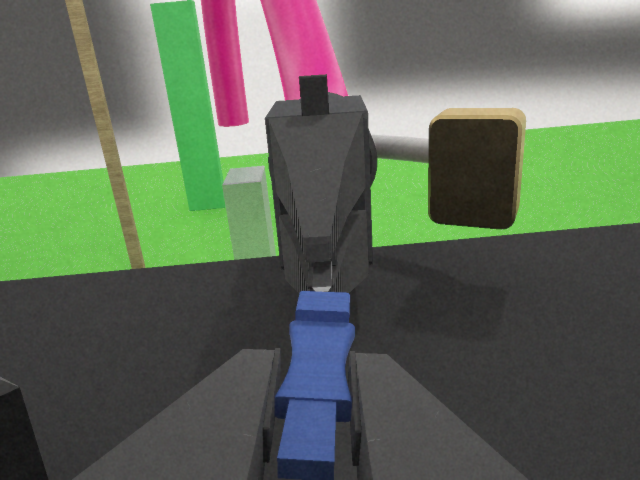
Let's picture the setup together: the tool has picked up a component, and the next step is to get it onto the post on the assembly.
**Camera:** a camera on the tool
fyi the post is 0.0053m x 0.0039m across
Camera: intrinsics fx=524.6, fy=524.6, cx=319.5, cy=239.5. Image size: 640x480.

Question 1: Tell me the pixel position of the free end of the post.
(322,294)
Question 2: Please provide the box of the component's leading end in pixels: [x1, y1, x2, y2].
[299, 290, 350, 331]
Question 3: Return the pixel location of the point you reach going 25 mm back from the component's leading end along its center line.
(317,371)
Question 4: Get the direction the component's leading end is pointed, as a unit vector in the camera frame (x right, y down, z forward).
[0.07, -0.39, 0.92]
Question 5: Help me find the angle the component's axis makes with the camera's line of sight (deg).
30.6
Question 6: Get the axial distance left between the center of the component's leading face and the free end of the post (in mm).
12
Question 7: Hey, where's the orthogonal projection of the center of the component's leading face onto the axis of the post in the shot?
(321,316)
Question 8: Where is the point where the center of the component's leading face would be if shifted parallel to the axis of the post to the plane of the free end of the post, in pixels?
(324,289)
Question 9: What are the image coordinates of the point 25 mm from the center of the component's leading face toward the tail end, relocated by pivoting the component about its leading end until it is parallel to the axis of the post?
(323,370)
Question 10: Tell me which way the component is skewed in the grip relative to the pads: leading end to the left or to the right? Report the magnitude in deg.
3.2° right
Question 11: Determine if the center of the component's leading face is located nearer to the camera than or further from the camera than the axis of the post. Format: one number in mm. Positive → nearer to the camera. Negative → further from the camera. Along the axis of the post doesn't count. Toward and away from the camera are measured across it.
2
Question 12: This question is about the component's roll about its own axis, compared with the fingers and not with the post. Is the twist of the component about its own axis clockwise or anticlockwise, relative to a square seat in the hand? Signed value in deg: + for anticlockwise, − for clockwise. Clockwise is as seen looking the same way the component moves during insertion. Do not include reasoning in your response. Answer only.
1.5
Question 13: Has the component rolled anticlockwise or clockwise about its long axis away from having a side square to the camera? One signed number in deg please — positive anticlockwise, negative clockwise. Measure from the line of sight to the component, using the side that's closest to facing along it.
5.2
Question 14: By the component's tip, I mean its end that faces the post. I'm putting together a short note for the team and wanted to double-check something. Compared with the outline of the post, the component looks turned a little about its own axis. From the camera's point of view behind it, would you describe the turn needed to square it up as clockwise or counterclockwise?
Counterclockwise
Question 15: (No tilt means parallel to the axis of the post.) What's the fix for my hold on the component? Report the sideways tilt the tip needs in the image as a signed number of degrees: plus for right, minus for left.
-3.2°
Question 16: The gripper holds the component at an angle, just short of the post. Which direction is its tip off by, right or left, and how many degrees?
Right, 3.2 degrees
